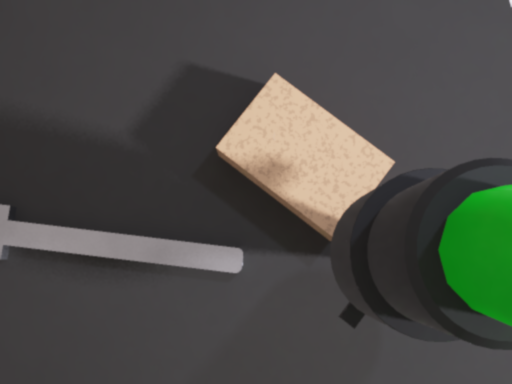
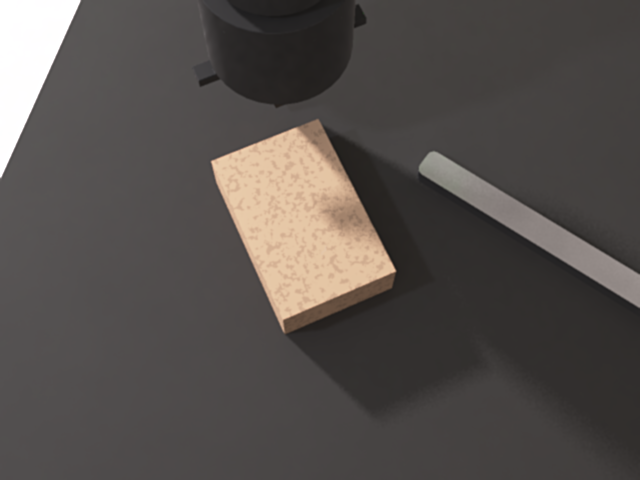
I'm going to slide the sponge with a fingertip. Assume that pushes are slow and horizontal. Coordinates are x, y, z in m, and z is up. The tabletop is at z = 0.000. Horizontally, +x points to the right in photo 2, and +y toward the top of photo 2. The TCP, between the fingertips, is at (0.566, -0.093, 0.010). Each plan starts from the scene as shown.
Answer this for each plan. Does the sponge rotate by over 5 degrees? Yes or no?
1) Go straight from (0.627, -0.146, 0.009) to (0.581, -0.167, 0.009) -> No
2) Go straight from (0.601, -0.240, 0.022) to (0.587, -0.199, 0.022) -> No
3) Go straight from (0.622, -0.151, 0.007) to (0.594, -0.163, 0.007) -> No
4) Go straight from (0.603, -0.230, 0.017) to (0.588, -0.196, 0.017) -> No
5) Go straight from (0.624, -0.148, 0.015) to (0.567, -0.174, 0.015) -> No
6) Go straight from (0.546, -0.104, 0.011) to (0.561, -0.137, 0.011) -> No
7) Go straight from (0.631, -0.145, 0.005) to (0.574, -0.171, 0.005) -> No
